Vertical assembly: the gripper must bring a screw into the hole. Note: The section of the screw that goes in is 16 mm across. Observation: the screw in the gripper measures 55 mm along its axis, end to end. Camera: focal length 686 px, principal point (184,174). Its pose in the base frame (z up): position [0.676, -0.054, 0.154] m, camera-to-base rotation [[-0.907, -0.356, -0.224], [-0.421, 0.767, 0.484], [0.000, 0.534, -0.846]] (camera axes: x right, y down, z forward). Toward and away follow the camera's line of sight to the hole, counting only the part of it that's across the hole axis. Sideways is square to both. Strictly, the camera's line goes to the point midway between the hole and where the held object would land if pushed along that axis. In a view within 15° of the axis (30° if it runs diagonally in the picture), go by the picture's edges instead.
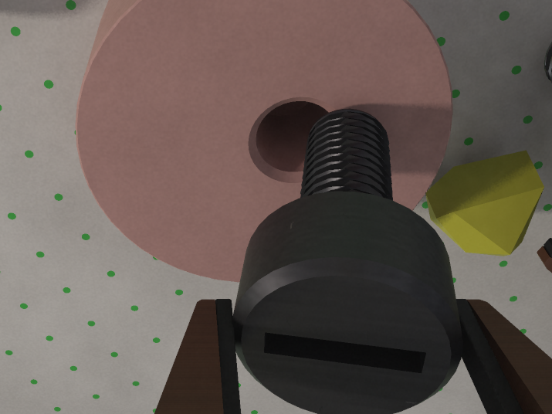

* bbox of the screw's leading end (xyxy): [310, 109, 385, 172]
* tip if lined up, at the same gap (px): (298,145)
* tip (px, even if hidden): (347,141)
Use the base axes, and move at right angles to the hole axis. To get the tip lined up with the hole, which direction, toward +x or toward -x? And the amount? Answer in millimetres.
+x, 8.2 mm
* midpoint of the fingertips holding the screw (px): (338,308)
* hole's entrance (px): (297,141)
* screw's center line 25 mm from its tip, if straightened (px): (377,216)
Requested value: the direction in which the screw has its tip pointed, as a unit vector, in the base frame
[-0.17, -0.12, -0.98]
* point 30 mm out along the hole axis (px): (323,232)
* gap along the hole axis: 1.6 mm
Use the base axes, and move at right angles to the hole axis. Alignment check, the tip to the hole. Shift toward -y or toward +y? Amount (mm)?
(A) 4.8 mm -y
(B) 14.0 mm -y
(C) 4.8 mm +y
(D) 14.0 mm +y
C
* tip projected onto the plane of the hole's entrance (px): (345,137)
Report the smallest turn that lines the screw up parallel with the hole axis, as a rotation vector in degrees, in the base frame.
[7, -10, 0]
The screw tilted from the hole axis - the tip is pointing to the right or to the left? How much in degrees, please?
right, 12 degrees
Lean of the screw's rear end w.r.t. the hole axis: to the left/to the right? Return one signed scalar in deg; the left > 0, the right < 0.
12
